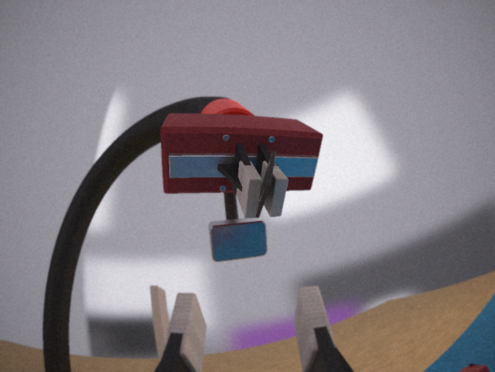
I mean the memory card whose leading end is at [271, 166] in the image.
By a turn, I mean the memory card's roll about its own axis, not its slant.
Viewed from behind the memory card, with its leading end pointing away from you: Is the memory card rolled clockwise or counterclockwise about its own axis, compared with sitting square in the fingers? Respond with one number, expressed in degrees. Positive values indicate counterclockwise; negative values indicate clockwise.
20
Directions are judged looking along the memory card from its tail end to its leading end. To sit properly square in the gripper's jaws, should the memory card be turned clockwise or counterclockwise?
Clockwise
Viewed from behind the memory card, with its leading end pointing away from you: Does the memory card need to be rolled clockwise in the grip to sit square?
Yes
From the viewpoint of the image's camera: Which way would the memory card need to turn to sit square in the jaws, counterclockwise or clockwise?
Counterclockwise
